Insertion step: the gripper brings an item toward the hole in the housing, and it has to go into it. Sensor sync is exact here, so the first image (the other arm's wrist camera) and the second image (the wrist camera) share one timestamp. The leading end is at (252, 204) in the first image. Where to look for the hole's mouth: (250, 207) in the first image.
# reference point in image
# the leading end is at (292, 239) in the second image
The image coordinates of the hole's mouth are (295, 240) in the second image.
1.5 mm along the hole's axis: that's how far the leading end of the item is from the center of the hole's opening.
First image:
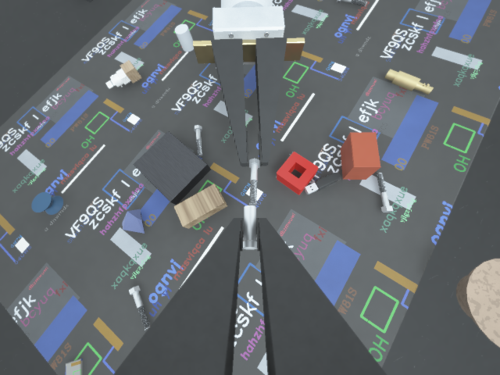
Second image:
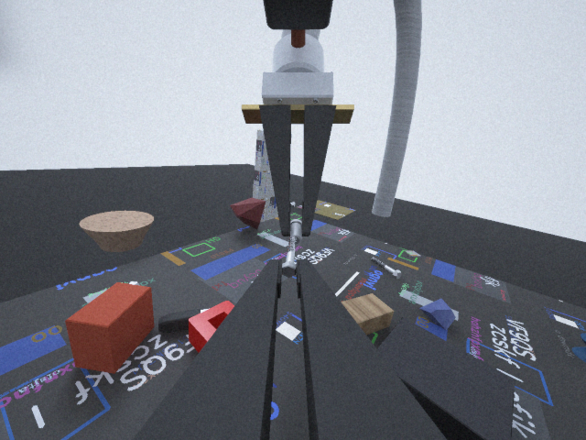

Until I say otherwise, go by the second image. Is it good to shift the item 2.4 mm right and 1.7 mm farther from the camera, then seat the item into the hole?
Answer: Not yet. Tilt the item's tail end 2 degrees right and 5 degrees closer to the camera, pivoting on its leading end. Then make that move, and slide it straight in.
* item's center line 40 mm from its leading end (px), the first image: (254, 162)
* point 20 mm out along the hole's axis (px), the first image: (250, 184)
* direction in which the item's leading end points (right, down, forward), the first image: [-0.04, 0.90, -0.43]
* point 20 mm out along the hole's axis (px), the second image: (295, 252)
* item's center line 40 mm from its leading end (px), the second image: (288, 270)
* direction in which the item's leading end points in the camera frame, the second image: [0.07, -0.45, 0.89]
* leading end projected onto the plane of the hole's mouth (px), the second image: (292, 238)
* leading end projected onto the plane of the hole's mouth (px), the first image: (252, 206)
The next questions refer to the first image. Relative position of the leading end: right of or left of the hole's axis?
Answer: right
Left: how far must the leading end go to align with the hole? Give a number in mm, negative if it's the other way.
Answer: 2.3
